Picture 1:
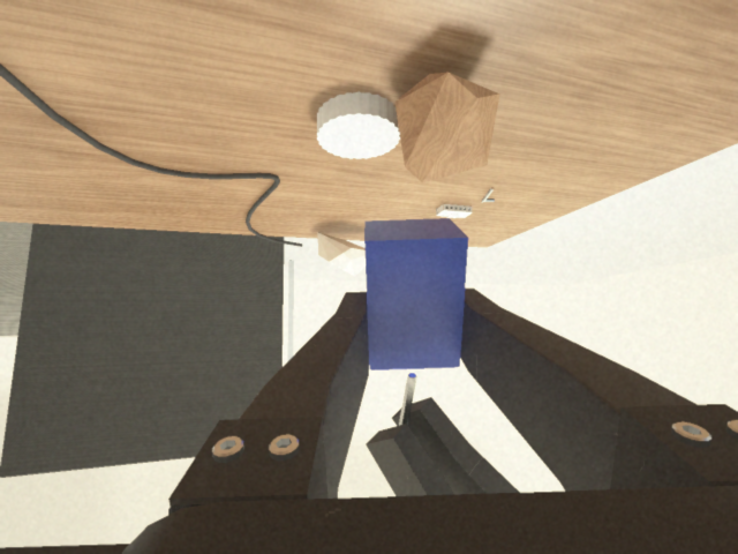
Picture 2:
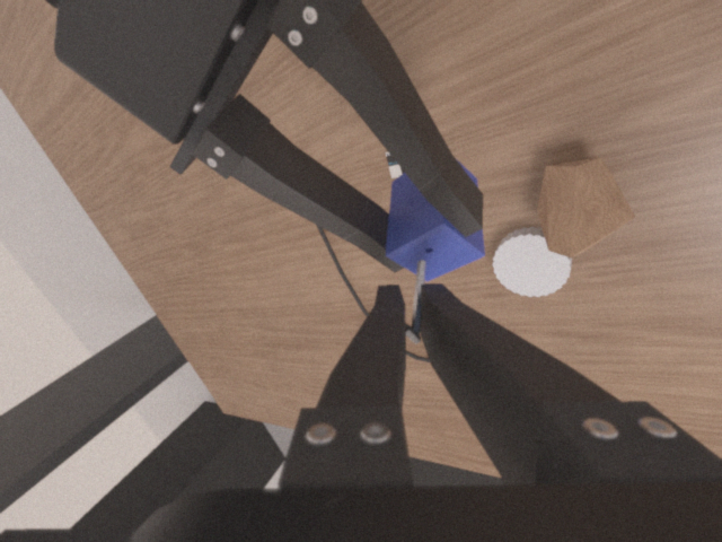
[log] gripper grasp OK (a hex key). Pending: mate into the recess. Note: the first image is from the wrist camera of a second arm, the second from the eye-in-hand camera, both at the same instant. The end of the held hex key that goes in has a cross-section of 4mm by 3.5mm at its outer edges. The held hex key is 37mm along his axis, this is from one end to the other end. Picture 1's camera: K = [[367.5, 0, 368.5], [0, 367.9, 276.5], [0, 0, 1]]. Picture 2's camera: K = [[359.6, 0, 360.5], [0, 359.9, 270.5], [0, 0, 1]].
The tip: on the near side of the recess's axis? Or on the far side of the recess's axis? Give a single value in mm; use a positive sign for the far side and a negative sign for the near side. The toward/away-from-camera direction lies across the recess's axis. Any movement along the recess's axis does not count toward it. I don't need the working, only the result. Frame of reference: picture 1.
-2.6
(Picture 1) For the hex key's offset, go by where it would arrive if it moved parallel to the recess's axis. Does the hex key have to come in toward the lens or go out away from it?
out
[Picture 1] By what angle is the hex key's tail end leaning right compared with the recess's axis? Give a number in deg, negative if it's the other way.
-7.8
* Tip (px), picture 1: [412, 375]
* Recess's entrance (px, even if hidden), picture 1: [416, 358]
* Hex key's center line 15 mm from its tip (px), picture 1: [407, 403]
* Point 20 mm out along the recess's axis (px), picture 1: [416, 398]
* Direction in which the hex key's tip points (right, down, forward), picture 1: [0.10, -0.91, -0.40]
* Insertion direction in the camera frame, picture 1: [-0.03, -0.93, -0.37]
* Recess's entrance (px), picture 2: [429, 251]
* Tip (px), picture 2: [422, 261]
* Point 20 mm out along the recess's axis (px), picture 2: [428, 288]
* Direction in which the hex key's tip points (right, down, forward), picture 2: [0.16, -0.89, 0.43]
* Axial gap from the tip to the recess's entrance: 6.3 mm
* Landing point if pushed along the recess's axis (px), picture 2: [422, 250]
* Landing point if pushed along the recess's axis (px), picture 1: [412, 362]
